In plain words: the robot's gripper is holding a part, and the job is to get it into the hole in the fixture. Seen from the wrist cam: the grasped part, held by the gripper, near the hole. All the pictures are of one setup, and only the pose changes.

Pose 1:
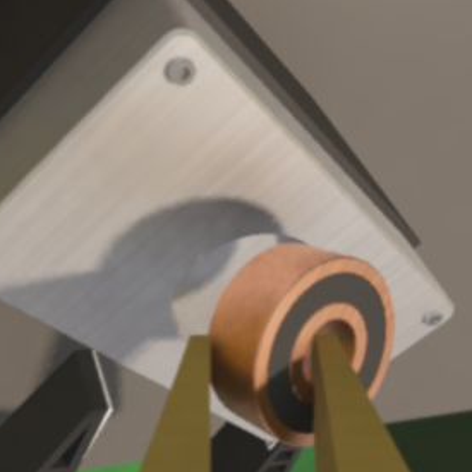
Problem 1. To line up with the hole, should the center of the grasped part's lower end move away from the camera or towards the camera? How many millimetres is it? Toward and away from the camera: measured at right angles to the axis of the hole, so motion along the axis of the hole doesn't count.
away, 9.6 mm

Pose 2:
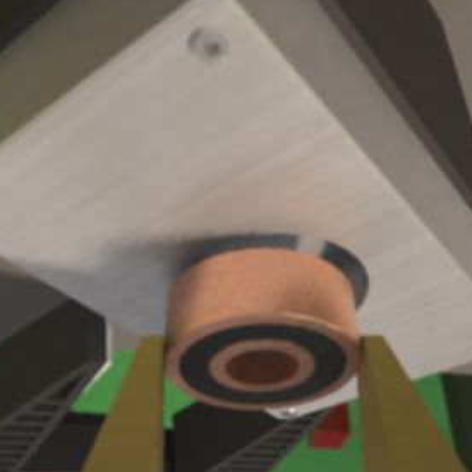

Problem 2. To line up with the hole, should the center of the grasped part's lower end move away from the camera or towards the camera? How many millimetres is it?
away, 0.9 mm

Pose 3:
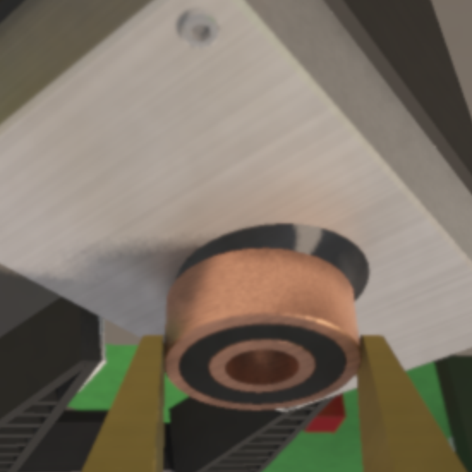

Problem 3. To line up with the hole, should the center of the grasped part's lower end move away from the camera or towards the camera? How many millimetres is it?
towards, 3.1 mm

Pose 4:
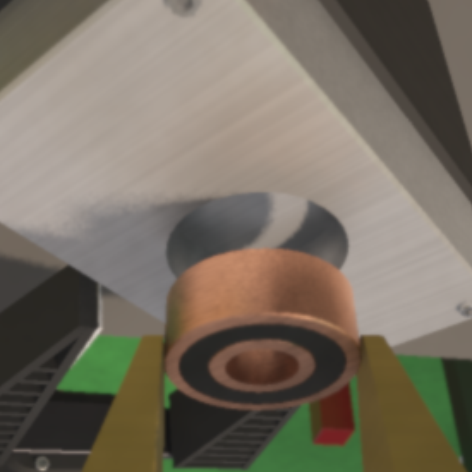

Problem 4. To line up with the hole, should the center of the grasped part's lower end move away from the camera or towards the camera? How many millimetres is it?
0.0 mm

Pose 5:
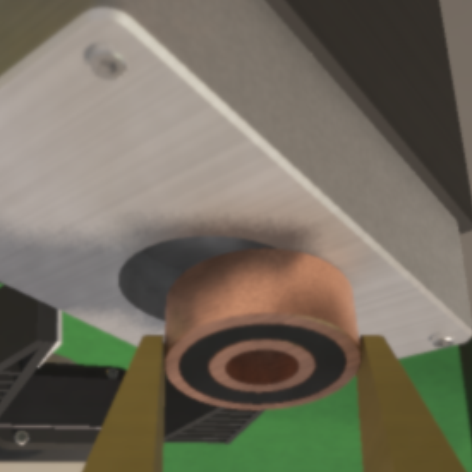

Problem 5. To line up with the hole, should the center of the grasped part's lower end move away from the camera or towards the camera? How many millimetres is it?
towards, 2.6 mm

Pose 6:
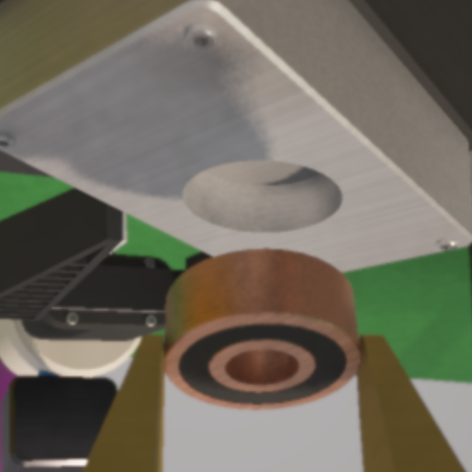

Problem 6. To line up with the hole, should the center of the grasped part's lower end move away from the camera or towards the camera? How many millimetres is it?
away, 17.9 mm

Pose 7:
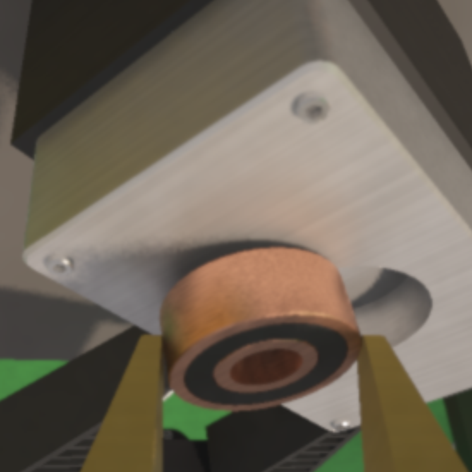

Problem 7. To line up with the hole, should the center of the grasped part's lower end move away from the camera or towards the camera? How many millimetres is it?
away, 12.3 mm

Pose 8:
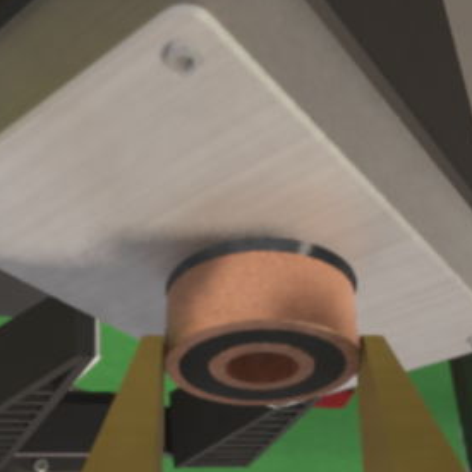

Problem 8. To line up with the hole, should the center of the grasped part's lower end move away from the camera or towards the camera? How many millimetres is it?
towards, 0.2 mm
